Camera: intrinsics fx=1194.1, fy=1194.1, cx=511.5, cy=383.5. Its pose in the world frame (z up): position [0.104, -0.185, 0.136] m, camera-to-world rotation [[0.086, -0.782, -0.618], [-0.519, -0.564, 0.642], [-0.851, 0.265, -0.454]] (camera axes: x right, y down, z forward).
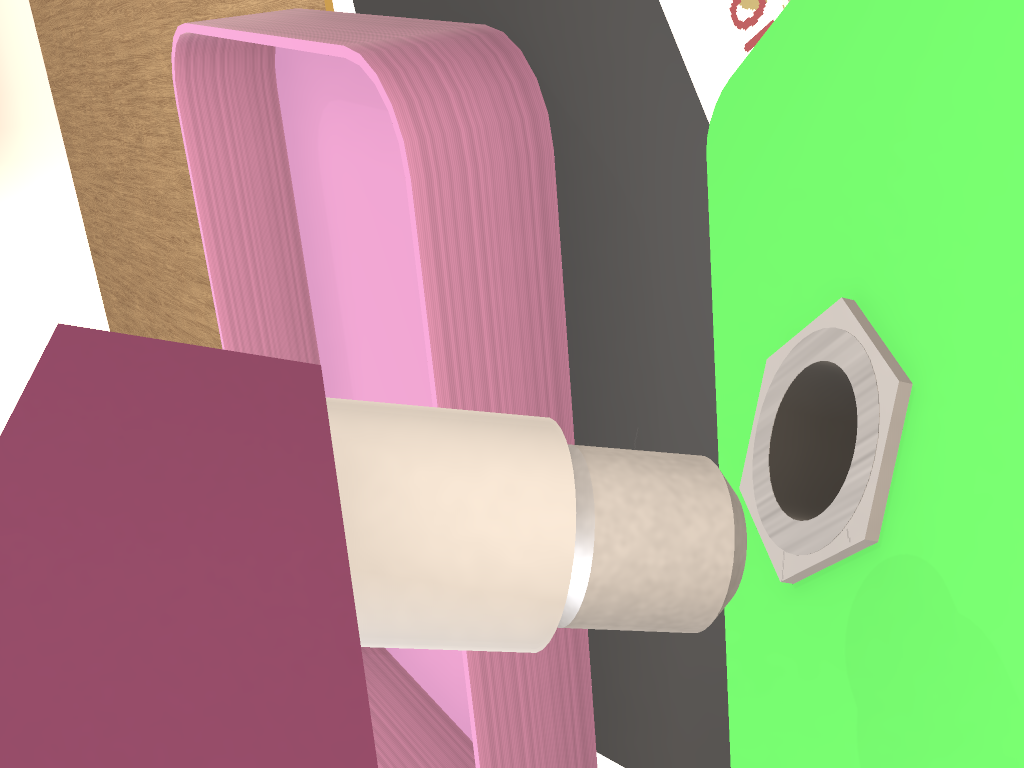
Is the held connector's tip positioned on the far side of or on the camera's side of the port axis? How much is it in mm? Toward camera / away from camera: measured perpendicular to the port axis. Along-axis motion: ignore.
8 mm to the camera's side
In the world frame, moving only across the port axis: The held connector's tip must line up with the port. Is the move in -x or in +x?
+x
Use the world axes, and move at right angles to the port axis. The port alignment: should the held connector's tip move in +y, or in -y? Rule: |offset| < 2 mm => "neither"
+y
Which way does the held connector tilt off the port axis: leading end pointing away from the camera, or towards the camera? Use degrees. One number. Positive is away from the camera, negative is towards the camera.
-1
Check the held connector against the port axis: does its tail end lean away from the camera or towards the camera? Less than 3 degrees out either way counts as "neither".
neither
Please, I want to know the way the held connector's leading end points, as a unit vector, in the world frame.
[-0.16, -0.37, -0.91]
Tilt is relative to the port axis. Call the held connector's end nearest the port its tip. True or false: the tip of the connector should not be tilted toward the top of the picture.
True
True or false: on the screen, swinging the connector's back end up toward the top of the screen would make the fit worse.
False
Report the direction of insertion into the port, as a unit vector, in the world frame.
[-0.23, -0.41, -0.88]
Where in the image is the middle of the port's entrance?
[810, 440]
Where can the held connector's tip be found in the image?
[718, 544]
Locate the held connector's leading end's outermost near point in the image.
[746, 553]
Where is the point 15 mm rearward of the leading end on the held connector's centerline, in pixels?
[523, 532]
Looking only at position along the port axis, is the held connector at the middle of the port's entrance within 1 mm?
no
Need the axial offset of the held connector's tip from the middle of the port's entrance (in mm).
11
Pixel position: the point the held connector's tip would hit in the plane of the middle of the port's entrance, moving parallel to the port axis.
[848, 565]
